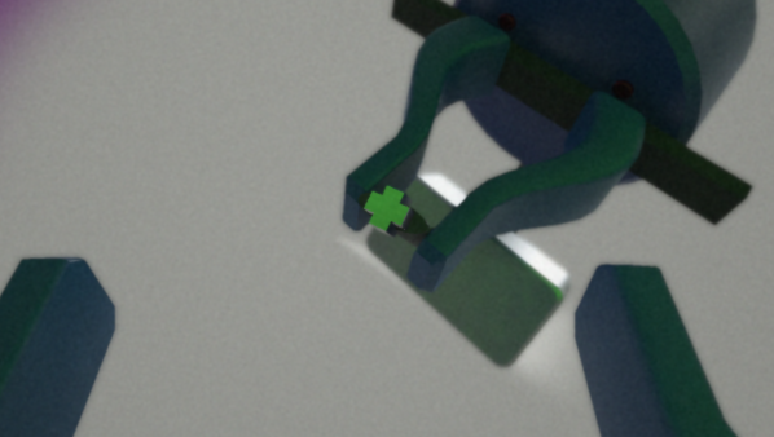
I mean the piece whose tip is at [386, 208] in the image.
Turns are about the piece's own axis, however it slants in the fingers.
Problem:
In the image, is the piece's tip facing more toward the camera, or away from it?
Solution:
toward
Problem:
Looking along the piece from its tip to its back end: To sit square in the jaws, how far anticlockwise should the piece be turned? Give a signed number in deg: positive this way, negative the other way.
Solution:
-14
